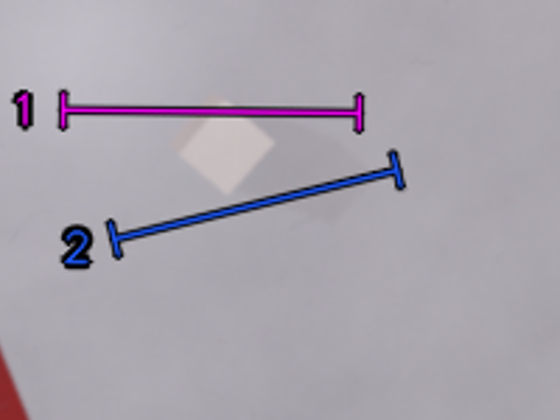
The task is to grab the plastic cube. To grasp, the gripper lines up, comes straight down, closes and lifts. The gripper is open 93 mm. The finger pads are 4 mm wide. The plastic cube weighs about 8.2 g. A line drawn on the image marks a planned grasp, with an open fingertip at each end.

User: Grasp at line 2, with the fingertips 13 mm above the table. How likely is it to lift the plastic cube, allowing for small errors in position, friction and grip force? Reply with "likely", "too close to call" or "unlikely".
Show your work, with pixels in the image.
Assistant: Open fingertips: [114, 239] and [396, 170]
Way in: clear.
Between the pads: nothing. They close 6 mm to the side of it.
Answer: unlikely
